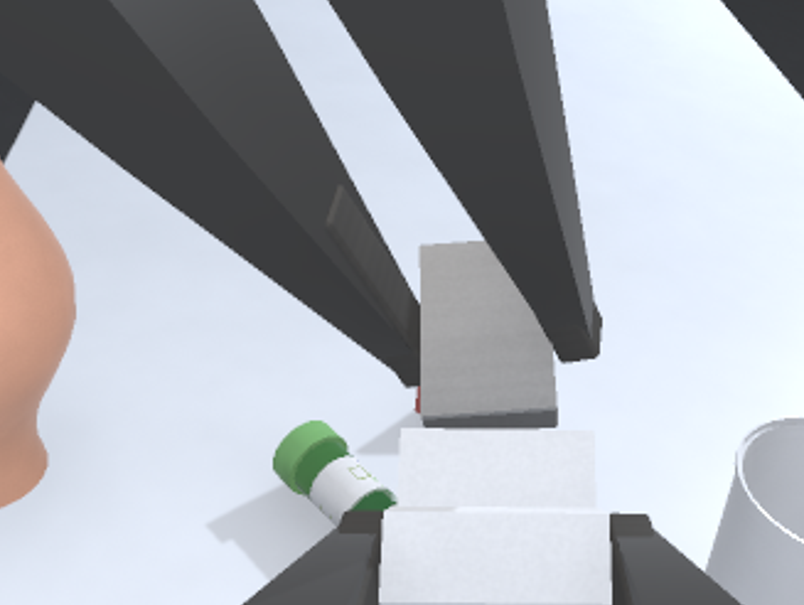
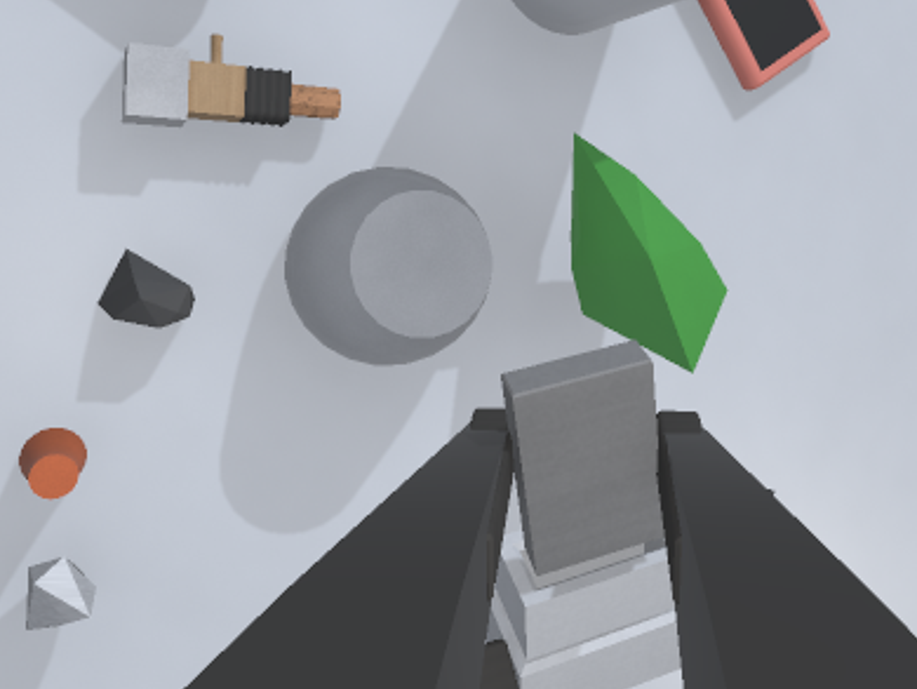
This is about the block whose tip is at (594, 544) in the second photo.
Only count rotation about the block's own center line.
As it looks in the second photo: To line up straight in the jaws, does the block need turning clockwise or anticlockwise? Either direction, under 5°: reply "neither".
Clockwise
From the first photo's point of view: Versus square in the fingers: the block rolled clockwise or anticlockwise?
Clockwise
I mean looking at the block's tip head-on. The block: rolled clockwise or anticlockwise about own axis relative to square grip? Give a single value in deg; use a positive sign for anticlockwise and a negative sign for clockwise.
-19.5
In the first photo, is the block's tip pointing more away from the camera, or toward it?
Toward
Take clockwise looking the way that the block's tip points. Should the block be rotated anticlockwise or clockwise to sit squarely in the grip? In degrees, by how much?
19.5° clockwise
